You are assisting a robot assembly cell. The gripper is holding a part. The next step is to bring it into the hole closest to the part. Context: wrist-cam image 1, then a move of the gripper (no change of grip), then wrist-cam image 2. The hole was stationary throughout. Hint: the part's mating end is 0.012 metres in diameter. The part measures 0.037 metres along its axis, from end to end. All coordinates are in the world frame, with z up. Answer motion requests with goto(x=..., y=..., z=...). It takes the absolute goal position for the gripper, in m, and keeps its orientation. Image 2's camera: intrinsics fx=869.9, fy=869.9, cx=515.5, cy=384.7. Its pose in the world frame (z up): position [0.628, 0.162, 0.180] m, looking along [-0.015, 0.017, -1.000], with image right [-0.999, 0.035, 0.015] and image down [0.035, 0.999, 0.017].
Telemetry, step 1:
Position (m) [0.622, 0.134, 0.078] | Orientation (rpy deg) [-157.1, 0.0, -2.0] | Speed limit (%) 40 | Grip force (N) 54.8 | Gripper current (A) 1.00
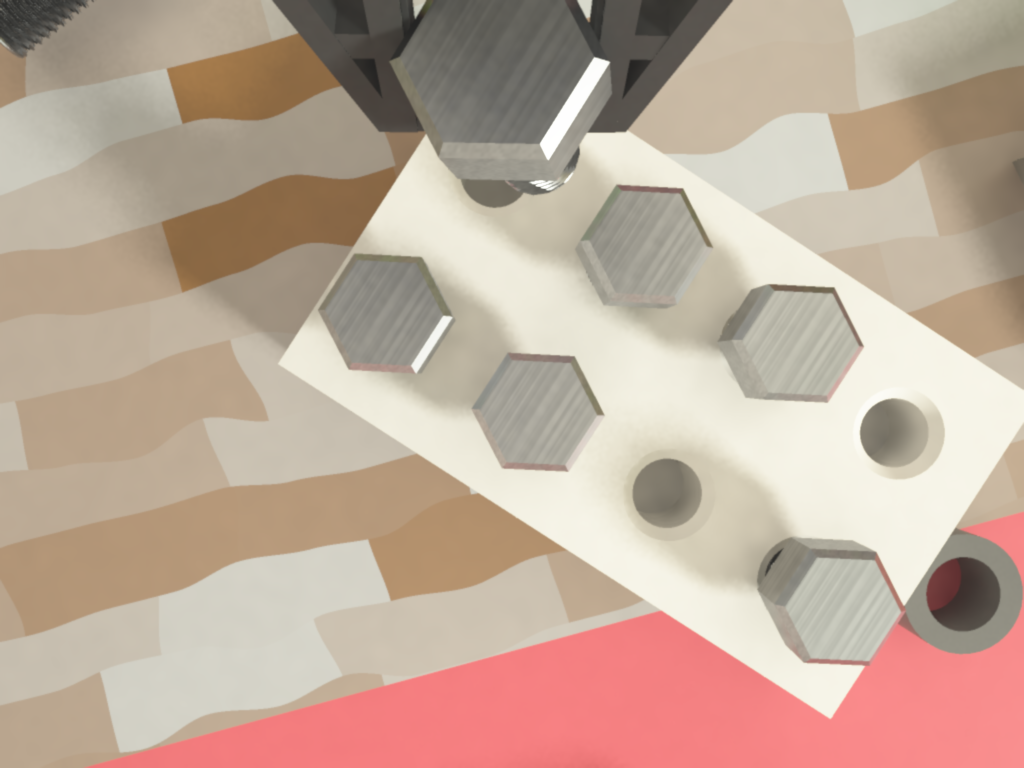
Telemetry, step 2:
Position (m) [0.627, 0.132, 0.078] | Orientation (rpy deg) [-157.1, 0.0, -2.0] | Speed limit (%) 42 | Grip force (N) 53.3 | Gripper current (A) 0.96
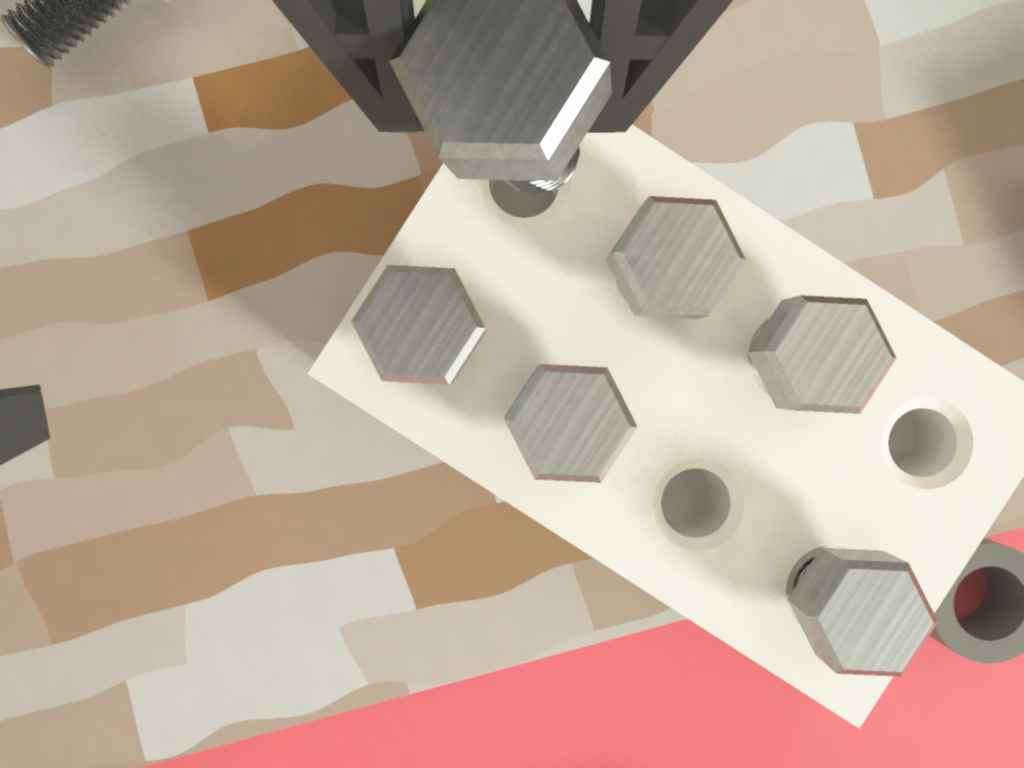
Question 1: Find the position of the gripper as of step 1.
[0.622, 0.134, 0.078]

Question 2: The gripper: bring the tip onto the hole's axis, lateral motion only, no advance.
goto(x=0.628, y=0.128, z=0.078)

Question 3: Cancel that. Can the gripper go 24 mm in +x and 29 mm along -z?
goto(x=0.651, y=0.132, z=0.049)
